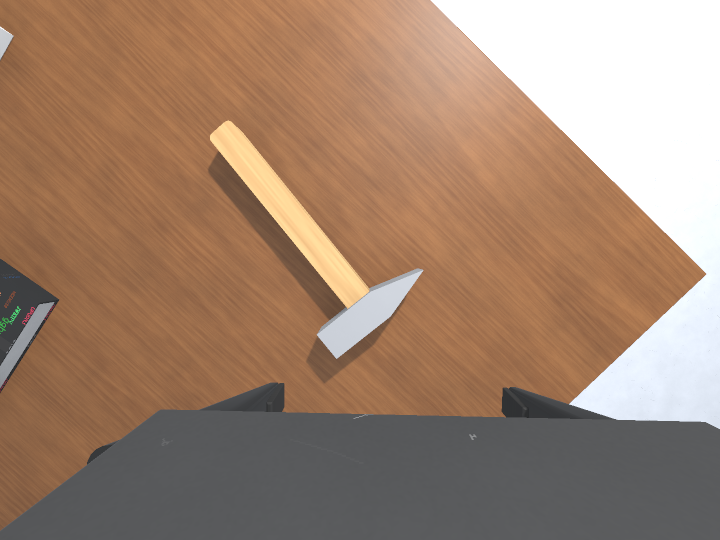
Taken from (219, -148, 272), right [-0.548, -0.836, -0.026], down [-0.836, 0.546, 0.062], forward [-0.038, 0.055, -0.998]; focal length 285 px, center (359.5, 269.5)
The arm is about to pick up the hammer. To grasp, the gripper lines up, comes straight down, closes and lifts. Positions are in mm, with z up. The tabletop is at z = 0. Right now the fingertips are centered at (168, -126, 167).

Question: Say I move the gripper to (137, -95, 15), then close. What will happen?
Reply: A finger catches its edge, and pushes it aside.

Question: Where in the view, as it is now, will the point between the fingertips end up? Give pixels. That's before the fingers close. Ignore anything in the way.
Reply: (368, 358)

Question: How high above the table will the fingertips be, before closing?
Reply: 15 mm

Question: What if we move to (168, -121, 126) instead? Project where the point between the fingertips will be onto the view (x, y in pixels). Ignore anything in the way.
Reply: (378, 361)

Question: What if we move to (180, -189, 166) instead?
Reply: (518, 279)

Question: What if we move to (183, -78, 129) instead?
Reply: (292, 384)
